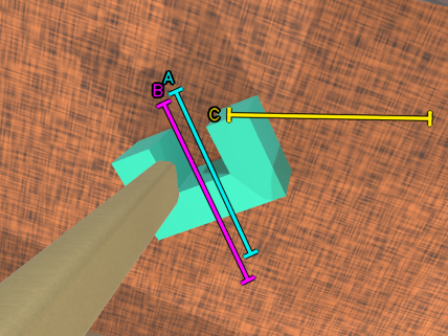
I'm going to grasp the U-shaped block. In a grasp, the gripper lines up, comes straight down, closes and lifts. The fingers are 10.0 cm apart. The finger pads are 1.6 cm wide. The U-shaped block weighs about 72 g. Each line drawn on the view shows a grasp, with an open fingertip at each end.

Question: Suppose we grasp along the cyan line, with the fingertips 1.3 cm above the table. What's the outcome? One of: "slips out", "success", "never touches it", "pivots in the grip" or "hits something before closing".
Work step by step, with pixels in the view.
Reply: Open fingertips: [175, 91] and [250, 253]
Way in: clear.
The fingers overlap it by 1.8 cm from their tips.
Width at the pads: 2.0 cm
Once gripped, the pads press on it head-on.
Weight: about 72 g
Center of mass: [211, 172], 1.0 cm horizontally from the middle of where it's gripped
The pads can hold that.
Answer: success
